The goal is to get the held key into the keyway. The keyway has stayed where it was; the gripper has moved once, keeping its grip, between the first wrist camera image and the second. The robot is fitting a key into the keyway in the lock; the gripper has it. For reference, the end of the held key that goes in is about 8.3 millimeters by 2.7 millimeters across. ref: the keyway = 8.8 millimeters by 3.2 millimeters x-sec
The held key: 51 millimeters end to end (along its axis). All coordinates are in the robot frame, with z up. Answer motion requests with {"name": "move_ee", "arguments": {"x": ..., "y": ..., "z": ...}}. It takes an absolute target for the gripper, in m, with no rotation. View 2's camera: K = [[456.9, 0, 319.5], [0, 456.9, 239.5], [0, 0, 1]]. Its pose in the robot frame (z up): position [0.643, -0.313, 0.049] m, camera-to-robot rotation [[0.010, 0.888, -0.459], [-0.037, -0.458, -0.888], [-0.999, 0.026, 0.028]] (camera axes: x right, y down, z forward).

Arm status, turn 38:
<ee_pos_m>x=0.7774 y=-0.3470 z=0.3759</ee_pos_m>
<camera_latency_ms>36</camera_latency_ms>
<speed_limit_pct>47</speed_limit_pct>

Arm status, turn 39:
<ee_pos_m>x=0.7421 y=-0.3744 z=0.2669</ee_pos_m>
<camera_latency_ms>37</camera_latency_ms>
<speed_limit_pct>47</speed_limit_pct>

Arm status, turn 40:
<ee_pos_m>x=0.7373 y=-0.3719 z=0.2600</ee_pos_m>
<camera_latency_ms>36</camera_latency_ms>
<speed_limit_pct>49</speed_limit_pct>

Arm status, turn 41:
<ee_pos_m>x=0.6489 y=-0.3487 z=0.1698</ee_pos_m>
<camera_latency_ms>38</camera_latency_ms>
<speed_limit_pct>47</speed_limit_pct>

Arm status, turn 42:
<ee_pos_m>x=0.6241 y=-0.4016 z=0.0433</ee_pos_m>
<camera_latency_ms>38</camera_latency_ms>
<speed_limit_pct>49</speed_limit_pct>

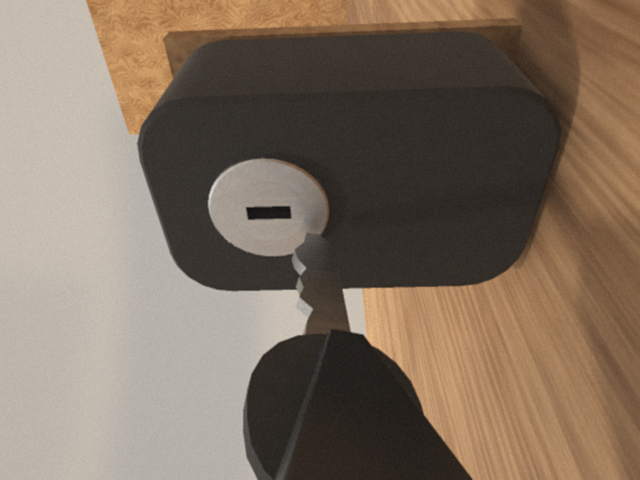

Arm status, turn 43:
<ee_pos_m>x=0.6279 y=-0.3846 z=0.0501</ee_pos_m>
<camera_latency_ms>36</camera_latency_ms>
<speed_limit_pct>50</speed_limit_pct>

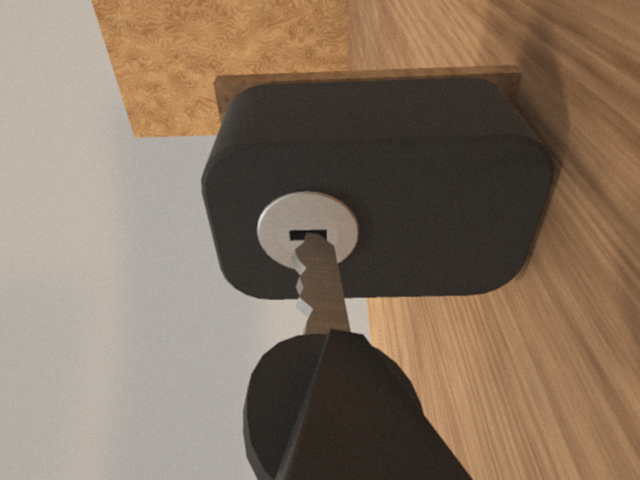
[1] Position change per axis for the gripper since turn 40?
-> x=-0.1094 y=-0.0127 z=-0.2099
